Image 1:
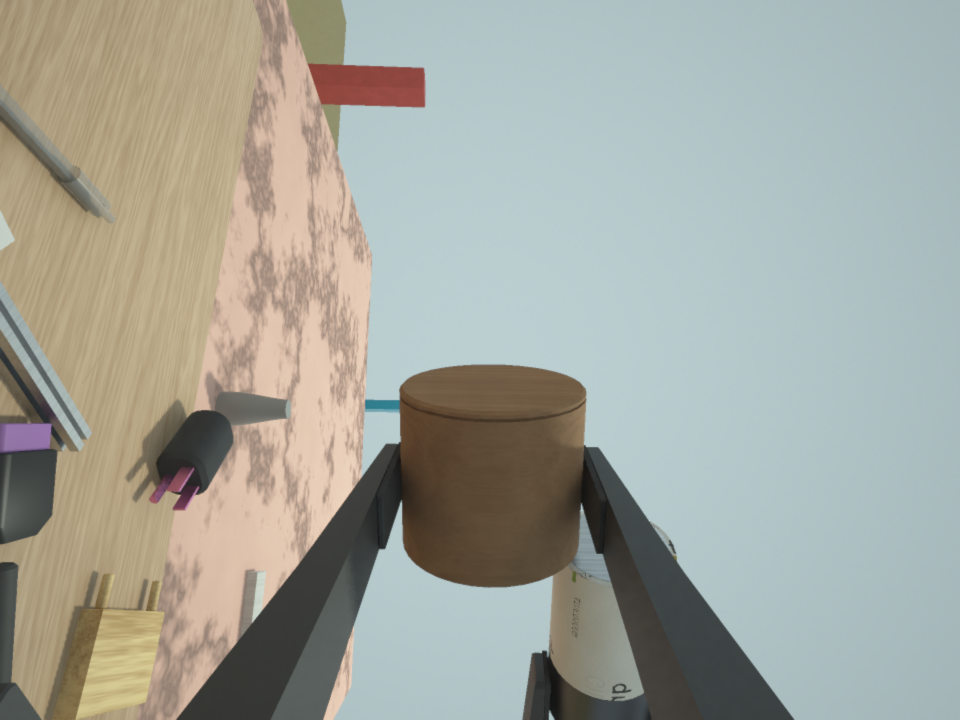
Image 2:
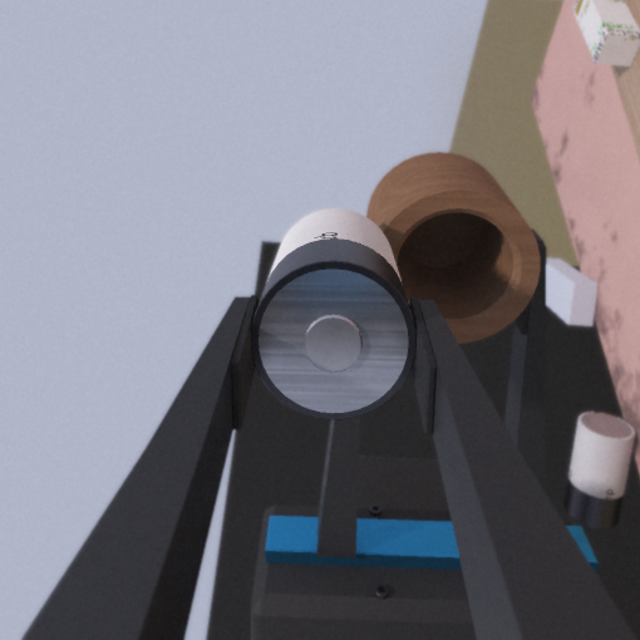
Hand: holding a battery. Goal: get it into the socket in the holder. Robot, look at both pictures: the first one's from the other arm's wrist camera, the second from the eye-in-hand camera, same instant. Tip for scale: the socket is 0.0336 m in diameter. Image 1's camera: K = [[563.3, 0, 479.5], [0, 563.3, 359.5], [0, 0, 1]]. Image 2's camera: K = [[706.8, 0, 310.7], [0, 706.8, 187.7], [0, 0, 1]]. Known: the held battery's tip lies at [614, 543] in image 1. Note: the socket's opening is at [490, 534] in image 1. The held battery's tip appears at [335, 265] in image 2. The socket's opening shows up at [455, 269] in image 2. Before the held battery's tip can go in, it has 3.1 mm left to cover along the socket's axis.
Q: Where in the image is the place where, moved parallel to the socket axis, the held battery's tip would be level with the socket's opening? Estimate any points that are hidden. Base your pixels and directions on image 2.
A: [335, 261]
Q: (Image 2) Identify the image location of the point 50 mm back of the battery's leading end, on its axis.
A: [333, 323]
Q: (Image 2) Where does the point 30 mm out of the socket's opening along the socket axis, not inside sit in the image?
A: [475, 320]
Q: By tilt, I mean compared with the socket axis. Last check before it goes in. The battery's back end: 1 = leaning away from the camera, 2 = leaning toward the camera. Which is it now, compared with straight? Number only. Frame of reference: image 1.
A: 1
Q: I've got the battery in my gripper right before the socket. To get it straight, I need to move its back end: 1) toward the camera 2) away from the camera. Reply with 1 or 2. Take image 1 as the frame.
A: 1
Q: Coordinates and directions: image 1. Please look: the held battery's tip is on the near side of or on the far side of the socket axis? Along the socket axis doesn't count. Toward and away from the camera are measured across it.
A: Far side
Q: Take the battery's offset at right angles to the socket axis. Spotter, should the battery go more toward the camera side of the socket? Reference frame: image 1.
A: Yes
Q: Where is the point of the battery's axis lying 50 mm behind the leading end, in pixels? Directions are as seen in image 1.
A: [600, 673]
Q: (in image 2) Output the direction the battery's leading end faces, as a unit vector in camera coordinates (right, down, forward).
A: [0.04, -0.14, 0.99]
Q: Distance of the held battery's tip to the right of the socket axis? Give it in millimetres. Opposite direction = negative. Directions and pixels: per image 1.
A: +34.0
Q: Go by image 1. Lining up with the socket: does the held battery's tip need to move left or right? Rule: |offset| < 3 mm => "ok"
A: Left
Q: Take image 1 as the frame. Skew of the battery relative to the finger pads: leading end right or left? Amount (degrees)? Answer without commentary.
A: 0°
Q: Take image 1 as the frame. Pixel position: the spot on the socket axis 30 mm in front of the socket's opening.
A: [489, 630]
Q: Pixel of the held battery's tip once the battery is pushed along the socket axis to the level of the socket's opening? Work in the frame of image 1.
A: [615, 533]
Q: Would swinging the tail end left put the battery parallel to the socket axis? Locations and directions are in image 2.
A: Yes
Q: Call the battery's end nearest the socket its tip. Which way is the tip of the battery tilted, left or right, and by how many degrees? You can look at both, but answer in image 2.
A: Left, 2 degrees
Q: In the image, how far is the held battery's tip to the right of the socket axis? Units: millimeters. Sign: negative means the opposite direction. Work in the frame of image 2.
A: -33.3
